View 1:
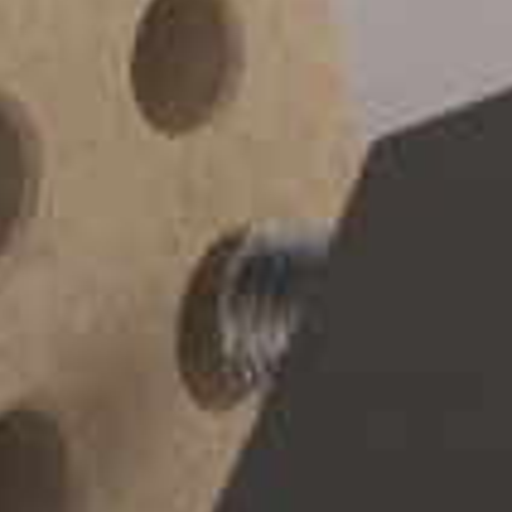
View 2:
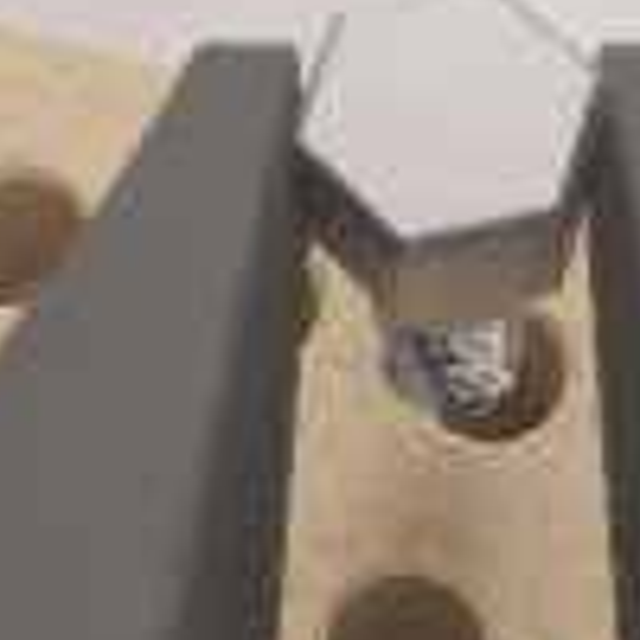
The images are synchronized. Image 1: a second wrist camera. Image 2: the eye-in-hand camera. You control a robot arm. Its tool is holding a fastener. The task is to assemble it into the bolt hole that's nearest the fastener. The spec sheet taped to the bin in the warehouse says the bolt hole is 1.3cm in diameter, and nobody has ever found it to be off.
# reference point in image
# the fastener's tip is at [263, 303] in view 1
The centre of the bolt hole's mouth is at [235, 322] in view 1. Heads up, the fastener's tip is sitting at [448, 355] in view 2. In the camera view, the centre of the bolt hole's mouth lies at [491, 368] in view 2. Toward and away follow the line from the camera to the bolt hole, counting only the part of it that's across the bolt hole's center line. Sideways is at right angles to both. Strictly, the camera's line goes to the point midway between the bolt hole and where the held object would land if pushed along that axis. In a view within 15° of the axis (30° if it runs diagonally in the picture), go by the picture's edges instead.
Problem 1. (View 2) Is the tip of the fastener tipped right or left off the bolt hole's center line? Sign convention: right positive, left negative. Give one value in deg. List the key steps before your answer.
Tip at [448, 355]
30 mm back along its center line: [448, 191]
If it were straight, that would be at [445, 191]
The difference has a component of 3.3 px right
At about 14.67 px/mm, that's 3.3 / 14.67 = 0.2 mm
Its rear end leans asin(0.2 / 30) = 0° that way
Final answer: 0

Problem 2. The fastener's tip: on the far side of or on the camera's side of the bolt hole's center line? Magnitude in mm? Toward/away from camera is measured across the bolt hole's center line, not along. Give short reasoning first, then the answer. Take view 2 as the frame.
View 2: tip at [448, 355], bolt hole at [491, 368]
View 1: tip at [263, 303], bolt hole at [235, 322]
Let g be the gap along the axis, d the offset away from view 2's camera, and s the offset to the right in view 2
s ≈ -3.7 mm
In view 2 it looks 1.0 mm out along the axis: 0.36 g + 0.93 d + 0.03 s = 1.0
In view 1 it looks 2.2 mm out along the axis: 0.72 g + 0.47 d + 0.51 s = 2.2
Solving: g = 6.6 mm, d = -1.3 mm
Final answer: 1.3 mm to the camera's side

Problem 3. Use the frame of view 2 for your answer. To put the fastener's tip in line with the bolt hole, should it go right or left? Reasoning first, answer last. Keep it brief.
Tip at [448, 355], bolt hole at [491, 368]
Gap along the axis ≈ 6.5 mm
Pushed straight in, it lands at [448, 383]
Its miss has a component of 42.6 px left
Scale that way ≈ 11.6 px/mm
Offset = 42.6 / 11.6 = 3.7 mm
Final answer: Right

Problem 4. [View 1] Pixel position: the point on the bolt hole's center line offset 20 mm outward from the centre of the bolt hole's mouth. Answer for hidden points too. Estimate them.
[404, 342]

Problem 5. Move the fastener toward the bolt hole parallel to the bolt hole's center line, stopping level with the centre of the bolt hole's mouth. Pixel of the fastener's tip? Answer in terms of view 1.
[211, 298]
